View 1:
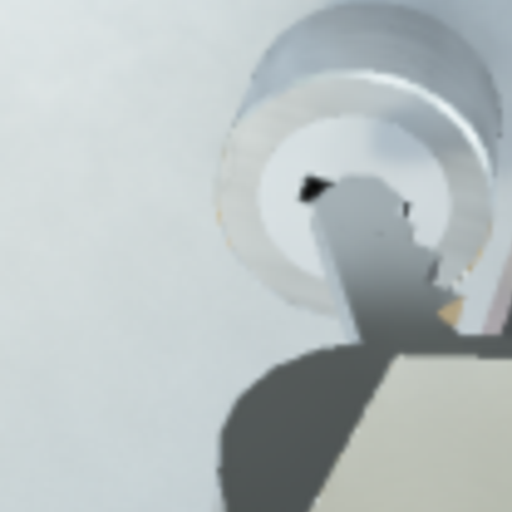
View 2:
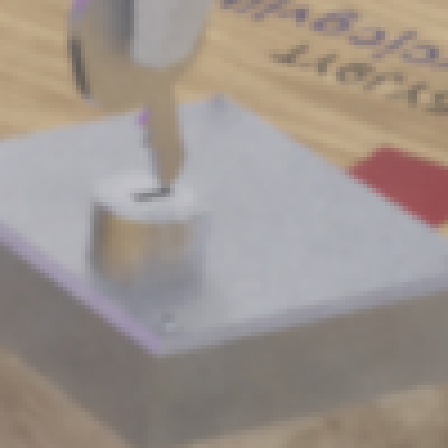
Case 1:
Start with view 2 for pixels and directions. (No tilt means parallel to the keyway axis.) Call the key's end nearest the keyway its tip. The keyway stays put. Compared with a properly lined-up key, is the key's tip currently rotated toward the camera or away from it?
The tip is rotated 12° away from the camera.
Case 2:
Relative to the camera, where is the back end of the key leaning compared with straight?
Toward the camera
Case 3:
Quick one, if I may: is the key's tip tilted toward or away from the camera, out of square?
Away
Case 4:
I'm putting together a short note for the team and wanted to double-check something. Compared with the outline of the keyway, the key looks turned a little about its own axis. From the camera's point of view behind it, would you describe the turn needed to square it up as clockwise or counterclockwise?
Clockwise
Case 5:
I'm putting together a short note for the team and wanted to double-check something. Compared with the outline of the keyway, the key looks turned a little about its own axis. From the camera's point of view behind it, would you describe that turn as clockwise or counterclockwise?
Counterclockwise
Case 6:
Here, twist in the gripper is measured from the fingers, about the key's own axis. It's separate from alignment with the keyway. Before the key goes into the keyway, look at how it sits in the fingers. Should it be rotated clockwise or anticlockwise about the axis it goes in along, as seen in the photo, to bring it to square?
It should be rotated anticlockwise.
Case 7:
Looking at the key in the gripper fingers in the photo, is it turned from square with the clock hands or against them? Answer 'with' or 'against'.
with
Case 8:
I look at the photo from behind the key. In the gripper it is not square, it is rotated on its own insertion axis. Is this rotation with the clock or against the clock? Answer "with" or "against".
with
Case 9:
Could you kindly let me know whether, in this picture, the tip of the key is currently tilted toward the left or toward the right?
The tip is tilted toward the right.
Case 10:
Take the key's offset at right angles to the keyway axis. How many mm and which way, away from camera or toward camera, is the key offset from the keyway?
2 mm toward the camera.
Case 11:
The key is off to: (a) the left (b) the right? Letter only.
b
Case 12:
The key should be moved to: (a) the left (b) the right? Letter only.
a
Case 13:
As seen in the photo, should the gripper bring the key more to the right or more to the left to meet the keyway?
It should bring it more to the left.
